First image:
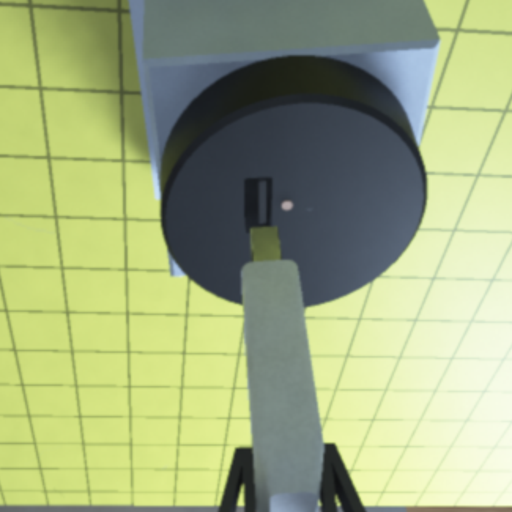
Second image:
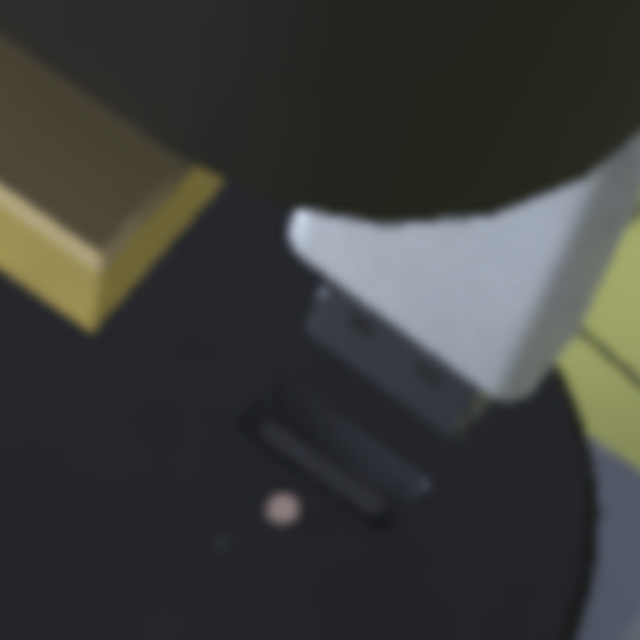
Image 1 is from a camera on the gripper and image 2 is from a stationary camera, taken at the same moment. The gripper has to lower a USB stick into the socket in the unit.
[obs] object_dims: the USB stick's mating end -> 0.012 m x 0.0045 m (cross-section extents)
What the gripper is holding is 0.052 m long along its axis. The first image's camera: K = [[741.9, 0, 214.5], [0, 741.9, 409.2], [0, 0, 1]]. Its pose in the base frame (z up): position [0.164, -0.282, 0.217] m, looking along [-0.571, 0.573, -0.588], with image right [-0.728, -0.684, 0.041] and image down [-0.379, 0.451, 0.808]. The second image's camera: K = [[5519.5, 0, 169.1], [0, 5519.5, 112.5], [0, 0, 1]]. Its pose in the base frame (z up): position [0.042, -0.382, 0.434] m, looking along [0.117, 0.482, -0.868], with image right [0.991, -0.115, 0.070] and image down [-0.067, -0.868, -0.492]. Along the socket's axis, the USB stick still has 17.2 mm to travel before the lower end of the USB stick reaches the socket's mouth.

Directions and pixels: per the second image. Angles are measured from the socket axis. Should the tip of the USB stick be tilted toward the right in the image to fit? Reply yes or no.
yes
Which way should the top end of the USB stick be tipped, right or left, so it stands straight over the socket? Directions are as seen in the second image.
It should be tipped left.
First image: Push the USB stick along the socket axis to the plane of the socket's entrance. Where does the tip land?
[256, 191]
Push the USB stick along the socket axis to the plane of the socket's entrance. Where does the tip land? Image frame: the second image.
[373, 480]
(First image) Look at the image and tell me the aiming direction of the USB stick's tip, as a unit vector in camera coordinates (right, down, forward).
[-0.02, -0.76, 0.64]
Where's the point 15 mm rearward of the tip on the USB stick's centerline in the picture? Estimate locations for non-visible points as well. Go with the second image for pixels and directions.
[442, 260]
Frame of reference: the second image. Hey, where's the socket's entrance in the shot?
[330, 453]
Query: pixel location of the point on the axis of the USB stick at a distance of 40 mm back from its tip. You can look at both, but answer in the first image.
[284, 444]
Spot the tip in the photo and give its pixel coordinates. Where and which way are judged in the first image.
[264, 255]
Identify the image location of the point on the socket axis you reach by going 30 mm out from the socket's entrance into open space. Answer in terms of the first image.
[272, 325]
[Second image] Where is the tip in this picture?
[400, 363]
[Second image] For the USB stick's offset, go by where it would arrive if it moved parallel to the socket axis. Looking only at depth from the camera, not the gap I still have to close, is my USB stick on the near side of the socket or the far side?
It's on the near side.
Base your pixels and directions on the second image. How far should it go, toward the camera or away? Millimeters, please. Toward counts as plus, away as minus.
-1 mm
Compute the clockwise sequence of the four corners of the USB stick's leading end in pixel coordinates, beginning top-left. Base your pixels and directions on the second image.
[346, 283], [496, 394], [456, 443], [305, 331]
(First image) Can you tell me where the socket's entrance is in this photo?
[258, 206]
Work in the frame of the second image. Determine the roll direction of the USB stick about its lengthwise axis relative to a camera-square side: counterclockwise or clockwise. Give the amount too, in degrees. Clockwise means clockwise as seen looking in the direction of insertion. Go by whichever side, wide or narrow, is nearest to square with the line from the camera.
clockwise, 15.8°
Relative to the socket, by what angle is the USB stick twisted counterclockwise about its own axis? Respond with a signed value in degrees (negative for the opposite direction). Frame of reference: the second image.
0.8
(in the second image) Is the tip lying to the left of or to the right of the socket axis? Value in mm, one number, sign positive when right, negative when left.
3
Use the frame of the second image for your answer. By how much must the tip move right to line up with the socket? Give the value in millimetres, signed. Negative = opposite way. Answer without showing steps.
-3
